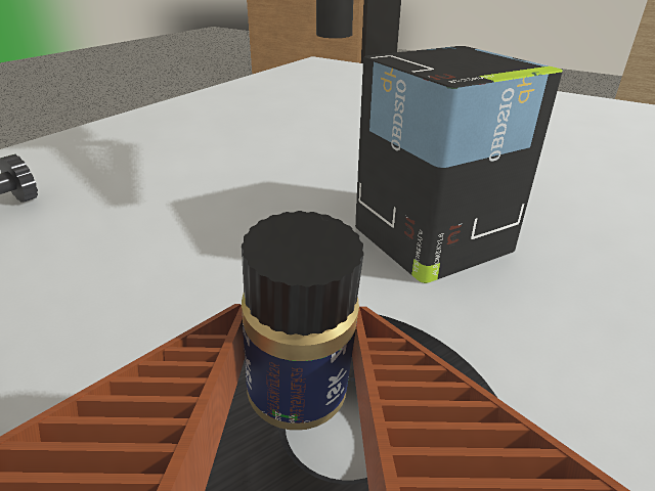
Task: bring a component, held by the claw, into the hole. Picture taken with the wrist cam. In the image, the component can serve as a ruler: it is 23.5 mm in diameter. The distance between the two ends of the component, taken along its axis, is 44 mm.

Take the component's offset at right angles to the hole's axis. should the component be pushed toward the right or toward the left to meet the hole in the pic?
toward the right
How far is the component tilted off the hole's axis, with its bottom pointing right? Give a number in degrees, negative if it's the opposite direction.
-3
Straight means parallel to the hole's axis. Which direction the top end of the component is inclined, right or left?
It is inclined to the right.
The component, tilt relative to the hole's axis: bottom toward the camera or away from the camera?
away
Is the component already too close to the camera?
Yes
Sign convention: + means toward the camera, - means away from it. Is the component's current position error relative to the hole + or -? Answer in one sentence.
The error is +.
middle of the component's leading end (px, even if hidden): (296, 389)
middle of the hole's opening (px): (345, 419)
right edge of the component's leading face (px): (337, 391)
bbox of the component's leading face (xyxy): [256, 357, 337, 426]
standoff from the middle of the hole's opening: 13.2 mm
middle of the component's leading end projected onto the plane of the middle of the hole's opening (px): (298, 424)
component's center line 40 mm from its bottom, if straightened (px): (291, 249)
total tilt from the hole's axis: 6°
